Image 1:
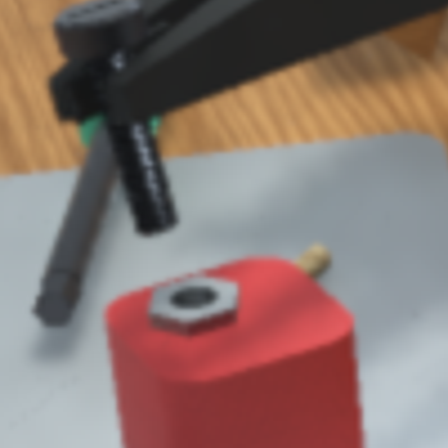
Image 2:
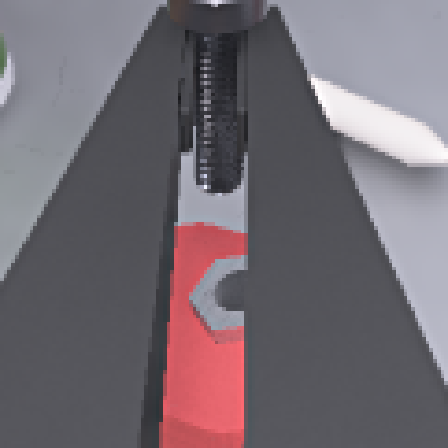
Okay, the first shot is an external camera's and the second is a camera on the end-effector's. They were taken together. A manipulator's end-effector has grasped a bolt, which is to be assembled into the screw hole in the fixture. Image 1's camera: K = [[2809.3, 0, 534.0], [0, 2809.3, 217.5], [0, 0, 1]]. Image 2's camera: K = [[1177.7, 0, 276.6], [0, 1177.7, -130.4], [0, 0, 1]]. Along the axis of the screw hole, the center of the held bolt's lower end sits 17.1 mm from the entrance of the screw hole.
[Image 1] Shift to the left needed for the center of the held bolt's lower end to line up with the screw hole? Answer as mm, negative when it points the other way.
-5
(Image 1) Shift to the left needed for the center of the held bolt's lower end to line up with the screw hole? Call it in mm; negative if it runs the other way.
-5
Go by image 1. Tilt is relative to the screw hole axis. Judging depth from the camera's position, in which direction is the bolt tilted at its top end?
Away from the camera's position
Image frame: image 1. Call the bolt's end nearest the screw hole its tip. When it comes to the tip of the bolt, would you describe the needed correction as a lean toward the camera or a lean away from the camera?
Away
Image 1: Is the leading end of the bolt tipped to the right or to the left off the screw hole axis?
right
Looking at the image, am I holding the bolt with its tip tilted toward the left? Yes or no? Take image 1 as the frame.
No
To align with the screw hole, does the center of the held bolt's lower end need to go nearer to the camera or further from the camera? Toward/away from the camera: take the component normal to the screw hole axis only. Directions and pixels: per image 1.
further
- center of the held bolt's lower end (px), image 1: (157, 227)
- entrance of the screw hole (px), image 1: (193, 297)
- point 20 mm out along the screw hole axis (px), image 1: (181, 194)
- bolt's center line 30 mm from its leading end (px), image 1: (110, 62)
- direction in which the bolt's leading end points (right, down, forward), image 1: [0.21, 0.91, 0.35]
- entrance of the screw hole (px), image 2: (239, 290)
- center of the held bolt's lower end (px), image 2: (219, 179)
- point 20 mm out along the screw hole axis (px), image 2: (216, 198)
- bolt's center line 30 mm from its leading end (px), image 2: (218, 25)
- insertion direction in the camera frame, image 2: [0.17, 0.88, 0.45]
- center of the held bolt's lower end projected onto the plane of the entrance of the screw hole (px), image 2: (238, 256)
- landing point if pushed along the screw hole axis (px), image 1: (169, 316)
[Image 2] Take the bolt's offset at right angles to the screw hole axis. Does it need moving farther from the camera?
No.
